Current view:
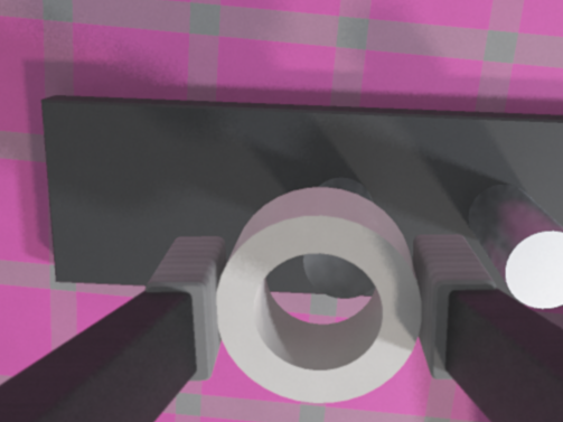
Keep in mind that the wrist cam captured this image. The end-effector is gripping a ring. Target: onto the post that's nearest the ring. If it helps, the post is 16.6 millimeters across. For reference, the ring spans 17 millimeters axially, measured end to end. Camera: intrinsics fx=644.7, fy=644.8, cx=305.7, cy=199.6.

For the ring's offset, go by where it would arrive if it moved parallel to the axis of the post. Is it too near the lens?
No

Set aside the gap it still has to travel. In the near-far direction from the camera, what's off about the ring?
It's too far from the camera.

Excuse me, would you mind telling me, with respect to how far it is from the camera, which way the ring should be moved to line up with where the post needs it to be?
Nearer the camera

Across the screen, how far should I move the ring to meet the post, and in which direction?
4.6 mm to the right
